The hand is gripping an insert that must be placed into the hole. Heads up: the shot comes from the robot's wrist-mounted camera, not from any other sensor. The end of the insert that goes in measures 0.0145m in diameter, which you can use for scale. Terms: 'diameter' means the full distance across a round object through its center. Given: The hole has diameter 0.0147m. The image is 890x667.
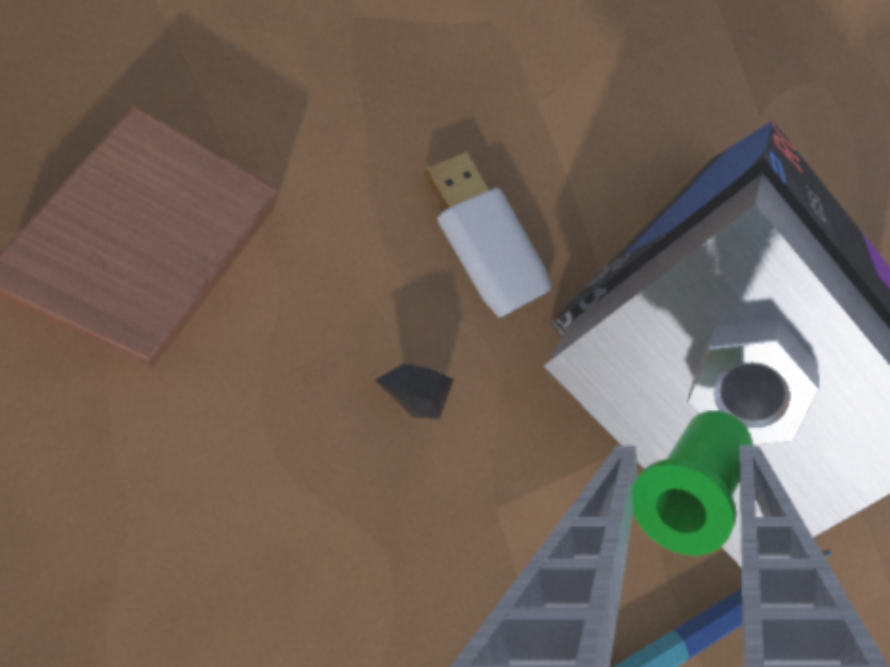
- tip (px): [719, 441]
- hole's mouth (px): [752, 395]
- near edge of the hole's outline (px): [756, 367]
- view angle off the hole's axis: 31°
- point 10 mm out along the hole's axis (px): [748, 419]
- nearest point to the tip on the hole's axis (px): [745, 441]

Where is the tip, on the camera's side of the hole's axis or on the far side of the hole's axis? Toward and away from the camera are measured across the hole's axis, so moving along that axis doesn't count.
far side

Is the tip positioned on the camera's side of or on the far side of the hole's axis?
far side

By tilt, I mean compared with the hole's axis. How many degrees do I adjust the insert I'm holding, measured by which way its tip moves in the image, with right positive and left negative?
-11°

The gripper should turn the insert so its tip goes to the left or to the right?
So the tip goes to the left.
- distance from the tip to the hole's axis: 5.4 mm
